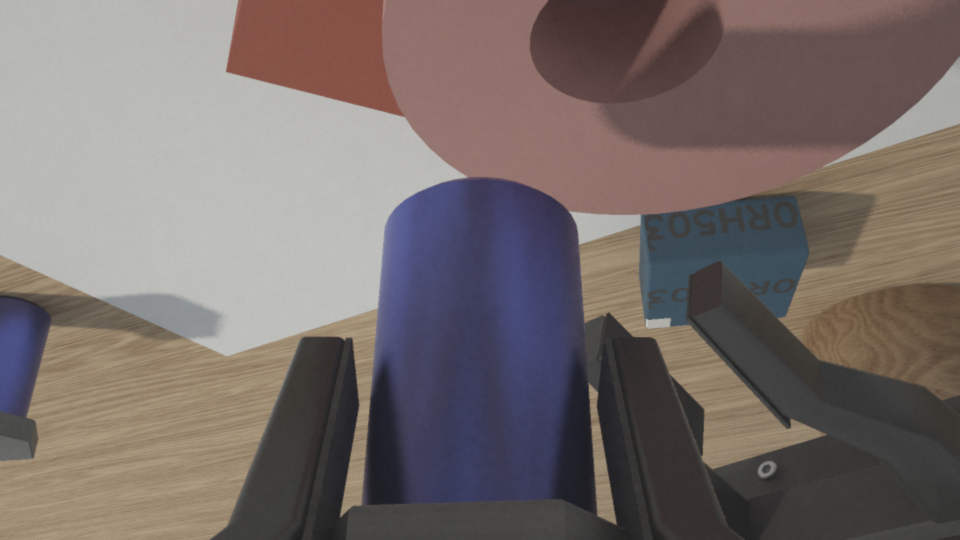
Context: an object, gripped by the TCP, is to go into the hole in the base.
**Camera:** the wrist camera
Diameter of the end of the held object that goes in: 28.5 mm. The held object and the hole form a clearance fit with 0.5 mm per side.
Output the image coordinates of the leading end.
[481, 228]
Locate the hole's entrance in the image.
[625, 39]
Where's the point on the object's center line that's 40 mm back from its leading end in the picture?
[479, 495]
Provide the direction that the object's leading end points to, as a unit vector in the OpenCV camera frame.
[0.01, -0.84, 0.54]
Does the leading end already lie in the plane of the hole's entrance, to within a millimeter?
no
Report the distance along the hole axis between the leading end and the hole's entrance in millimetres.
27 mm
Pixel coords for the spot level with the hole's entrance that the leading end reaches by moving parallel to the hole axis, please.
[477, 91]
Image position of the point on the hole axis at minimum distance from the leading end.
[646, 182]
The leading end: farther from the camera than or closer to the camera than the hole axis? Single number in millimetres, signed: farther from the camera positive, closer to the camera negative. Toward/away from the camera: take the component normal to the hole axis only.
8
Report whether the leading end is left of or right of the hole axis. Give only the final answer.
left
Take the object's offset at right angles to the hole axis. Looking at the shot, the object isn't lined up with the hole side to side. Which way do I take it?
Right
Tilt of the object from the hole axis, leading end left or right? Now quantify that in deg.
right, 1°
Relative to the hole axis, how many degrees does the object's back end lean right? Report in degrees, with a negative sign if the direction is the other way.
-1
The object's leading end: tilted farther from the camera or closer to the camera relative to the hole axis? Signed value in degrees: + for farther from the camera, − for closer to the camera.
3
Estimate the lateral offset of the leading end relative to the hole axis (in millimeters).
25 mm
